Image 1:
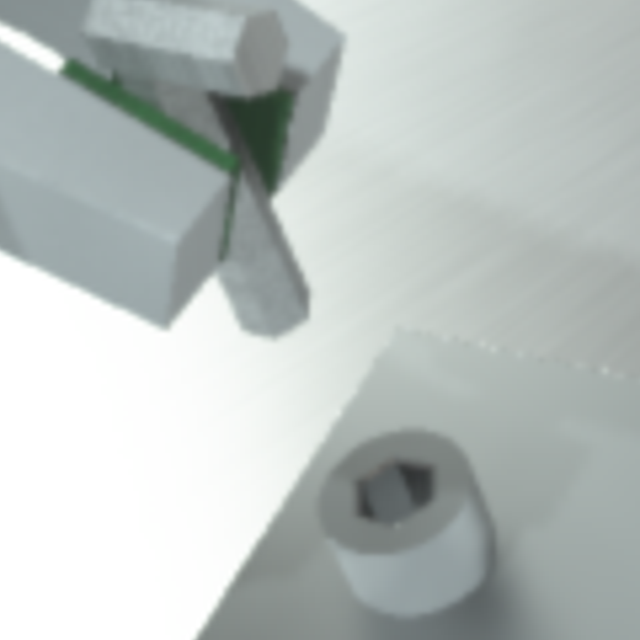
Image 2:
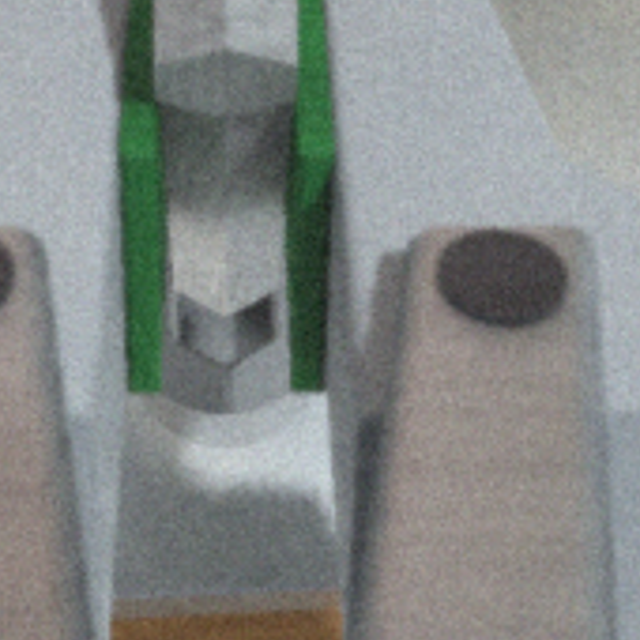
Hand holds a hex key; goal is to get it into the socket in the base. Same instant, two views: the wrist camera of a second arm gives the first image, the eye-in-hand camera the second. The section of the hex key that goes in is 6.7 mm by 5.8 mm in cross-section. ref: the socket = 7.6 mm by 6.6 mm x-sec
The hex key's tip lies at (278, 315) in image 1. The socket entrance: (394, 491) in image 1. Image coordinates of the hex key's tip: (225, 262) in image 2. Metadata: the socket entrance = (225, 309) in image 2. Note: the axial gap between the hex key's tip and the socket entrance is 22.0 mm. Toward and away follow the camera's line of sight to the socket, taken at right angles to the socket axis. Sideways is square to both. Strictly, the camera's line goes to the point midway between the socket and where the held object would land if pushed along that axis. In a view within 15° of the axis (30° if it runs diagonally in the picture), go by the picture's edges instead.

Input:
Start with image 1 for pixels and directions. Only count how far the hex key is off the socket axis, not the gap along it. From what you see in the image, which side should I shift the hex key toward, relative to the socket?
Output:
The right
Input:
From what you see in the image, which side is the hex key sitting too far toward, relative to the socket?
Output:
The left
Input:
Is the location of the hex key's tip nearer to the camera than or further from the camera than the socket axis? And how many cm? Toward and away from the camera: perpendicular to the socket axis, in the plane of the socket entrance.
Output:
Further, 0.34 cm
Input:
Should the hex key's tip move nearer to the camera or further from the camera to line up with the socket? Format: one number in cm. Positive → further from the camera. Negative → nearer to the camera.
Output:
-0.34
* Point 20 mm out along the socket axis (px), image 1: (327, 341)
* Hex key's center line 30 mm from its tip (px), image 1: (150, 41)
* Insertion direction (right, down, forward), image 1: [0.25, 0.66, 0.71]
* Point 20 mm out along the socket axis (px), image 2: (225, 202)
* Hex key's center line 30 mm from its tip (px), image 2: (225, 21)
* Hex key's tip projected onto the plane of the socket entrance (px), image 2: (225, 372)
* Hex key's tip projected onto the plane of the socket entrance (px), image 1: (354, 479)
